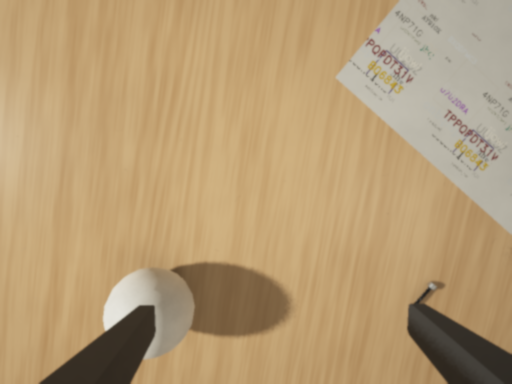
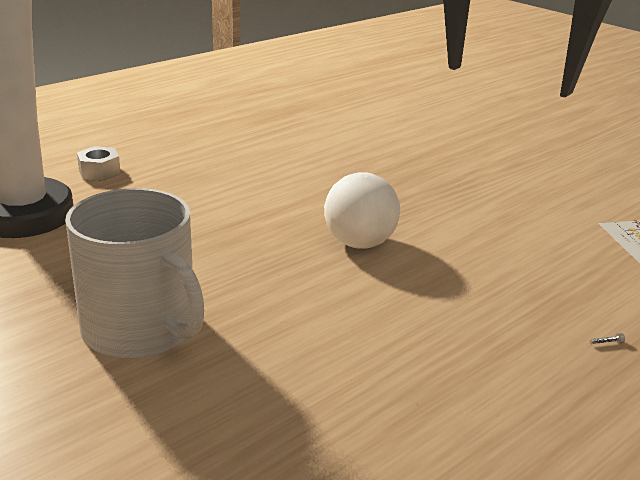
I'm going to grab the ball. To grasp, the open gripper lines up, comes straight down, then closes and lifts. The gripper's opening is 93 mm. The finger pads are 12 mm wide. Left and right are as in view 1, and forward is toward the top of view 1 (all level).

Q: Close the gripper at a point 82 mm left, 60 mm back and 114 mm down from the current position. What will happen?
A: It's held firmly, and lifts cleanly.
